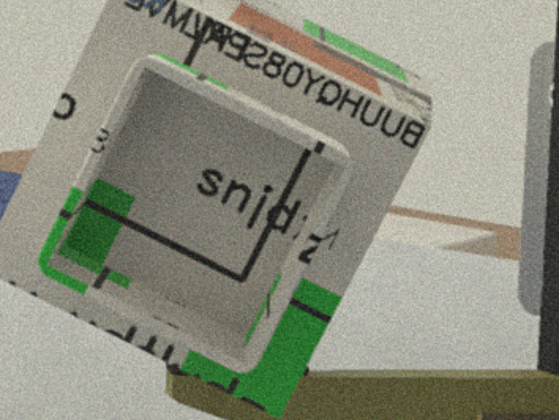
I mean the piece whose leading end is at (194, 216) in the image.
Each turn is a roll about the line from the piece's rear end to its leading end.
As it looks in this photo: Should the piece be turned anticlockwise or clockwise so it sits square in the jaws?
Anticlockwise

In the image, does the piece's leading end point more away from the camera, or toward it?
Toward
